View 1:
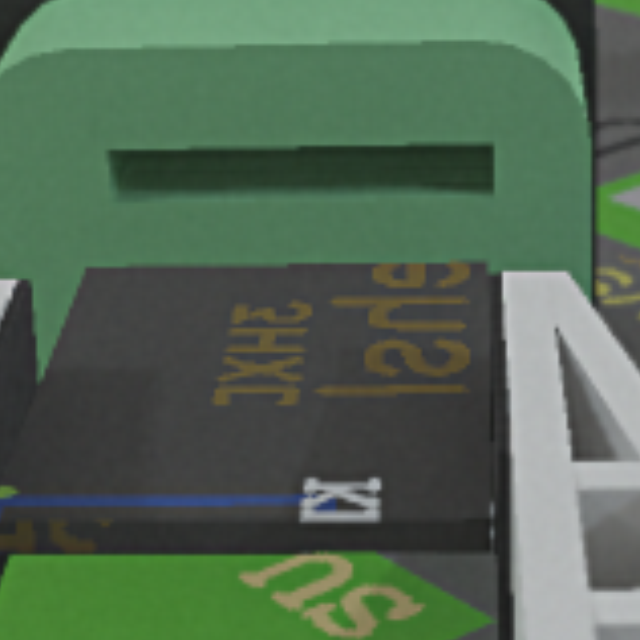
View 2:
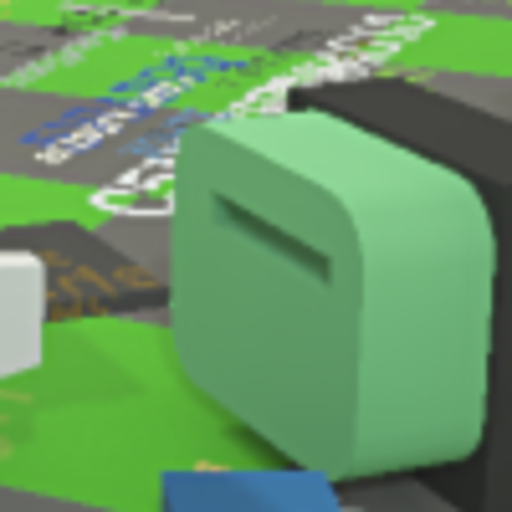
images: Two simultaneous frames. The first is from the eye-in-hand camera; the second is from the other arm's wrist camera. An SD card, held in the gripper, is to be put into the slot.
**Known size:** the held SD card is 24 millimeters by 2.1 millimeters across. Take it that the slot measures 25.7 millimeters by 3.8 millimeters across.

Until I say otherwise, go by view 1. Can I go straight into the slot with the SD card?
Yes. It's lined up and straight, so push it straight in.
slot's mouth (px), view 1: [300, 173]
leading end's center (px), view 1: [286, 279]
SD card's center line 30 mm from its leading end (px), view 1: [241, 516]
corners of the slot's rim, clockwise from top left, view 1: [107, 150], [493, 143], [494, 197], [111, 203]
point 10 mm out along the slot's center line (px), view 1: [290, 227]
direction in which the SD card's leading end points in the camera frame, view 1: [0.08, -0.32, 0.94]
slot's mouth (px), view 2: [267, 238]
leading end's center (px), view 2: [120, 260]
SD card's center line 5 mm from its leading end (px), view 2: [77, 265]
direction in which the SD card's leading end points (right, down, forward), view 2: [0.94, -0.08, 0.34]
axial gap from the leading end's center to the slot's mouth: 17.9 mm
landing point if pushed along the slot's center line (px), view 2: [268, 241]
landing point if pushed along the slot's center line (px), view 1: [304, 177]
